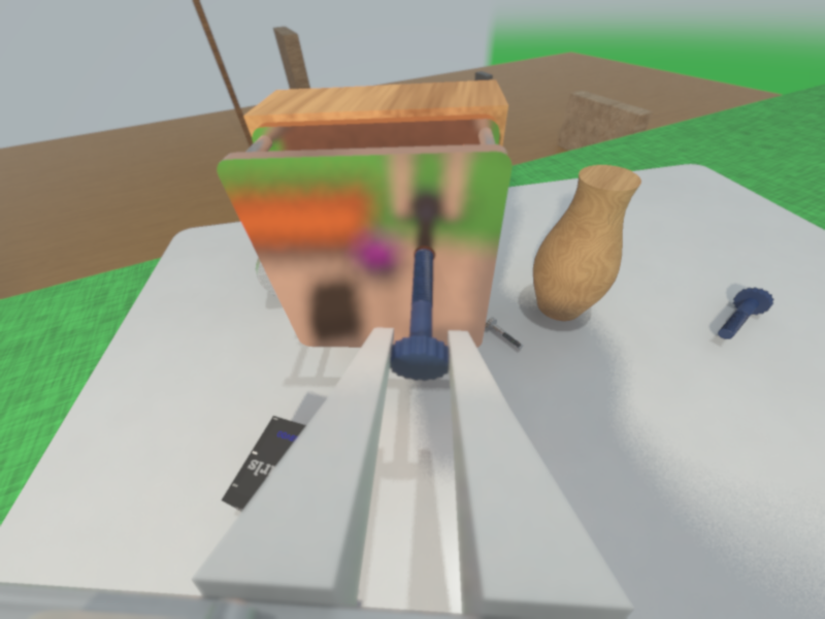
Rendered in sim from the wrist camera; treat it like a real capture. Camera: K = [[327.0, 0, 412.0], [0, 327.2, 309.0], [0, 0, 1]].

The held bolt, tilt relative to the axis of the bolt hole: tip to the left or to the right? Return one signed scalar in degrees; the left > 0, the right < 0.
0
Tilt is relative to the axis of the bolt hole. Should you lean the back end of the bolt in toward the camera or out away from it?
toward
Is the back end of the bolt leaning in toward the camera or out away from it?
away
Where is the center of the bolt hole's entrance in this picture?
[424, 255]
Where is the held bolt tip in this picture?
[424, 255]
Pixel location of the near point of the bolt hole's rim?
[424, 245]
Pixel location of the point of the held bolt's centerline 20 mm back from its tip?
[422, 294]
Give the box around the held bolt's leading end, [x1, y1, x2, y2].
[414, 248, 433, 262]
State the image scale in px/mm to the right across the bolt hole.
2.5
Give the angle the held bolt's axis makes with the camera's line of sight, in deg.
44
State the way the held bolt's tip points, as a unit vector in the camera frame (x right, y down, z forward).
[0.05, -0.81, 0.59]
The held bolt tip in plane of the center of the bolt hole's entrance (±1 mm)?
yes
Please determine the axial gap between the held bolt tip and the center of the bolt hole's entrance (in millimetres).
0.6
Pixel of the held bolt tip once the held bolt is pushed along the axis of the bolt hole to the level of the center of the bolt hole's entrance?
[424, 254]
